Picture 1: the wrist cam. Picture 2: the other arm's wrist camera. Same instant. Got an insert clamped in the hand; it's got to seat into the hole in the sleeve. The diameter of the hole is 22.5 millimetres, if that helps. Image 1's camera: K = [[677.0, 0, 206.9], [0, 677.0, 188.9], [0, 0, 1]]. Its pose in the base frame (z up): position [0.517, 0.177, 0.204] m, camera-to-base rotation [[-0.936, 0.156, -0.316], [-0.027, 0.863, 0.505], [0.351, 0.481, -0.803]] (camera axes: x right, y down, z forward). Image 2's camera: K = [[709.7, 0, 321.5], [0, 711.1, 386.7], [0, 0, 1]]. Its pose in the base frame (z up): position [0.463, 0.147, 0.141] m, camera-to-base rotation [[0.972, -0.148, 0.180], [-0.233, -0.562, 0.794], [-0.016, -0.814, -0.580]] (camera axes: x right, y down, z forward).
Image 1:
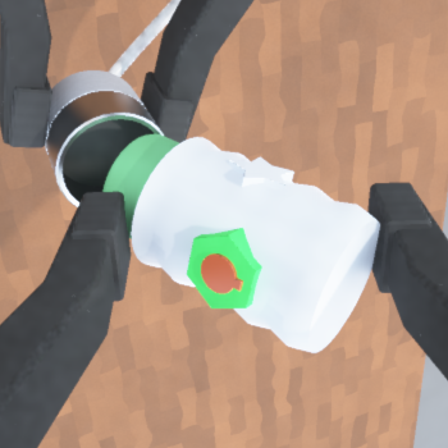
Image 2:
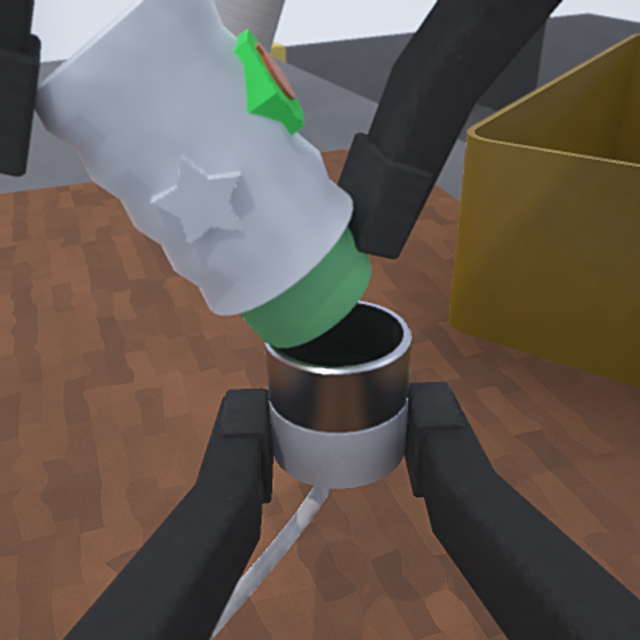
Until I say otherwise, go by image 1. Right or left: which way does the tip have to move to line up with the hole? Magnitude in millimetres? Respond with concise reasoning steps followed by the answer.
Tip at (137, 181), hole at (114, 166)
Gap along the axis ≈ 5.9 mm
Pushed straight in, it lands at (129, 168)
Its miss has a component of 12.6 px right
Scale that way ≈ 4.66 px/mm
Offset = 12.6 / 4.66 = 2.7 mm
=> Left, 2.7 mm
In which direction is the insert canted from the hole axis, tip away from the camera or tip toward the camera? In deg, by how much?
Toward, 17°
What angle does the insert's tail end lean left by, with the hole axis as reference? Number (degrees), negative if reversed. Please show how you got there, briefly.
Tip at (137, 181)
30 mm back along its center line: (256, 241)
If it were straight, that would be at (182, 267)
The difference has a component of 80.1 px right
At about 5.48 px/mm, that's 80.1 / 5.48 = 14.6 mm
Its tail end leans asin(14.6 / 30) = 29° that way, so its tip points left
=> -29
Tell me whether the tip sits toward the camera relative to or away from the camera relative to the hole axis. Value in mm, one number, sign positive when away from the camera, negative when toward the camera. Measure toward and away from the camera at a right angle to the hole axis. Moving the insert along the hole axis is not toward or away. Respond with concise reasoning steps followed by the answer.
Image 1: tip at (137, 181), hole at (114, 166)
Image 2: tip at (316, 300), hole at (337, 331)
Let g be the gap along the axis, d the offset away from image 1's camera, and s the offset to the right in image 1
s ≈ 2.7 mm
In image 1 it looks 4.8 mm out along the axis: 0.54 g + 0.84 d - 0.01 s = 4.8
In image 2 it looks 5.2 mm out along the axis: 0.87 g + 0.4 d - 0.29 s = 5.2
Solving: g = 6.0 mm, d = 1.9 mm
=> 1.9
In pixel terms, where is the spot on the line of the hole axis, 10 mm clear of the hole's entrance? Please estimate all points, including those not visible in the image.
(126, 190)
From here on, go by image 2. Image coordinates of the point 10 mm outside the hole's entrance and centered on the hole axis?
(337, 277)
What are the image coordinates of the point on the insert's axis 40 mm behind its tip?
(151, 91)
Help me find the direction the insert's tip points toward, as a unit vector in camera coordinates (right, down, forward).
[0.56, 0.64, 0.52]
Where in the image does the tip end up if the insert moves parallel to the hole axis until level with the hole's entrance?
(317, 331)
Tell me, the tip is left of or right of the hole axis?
Left
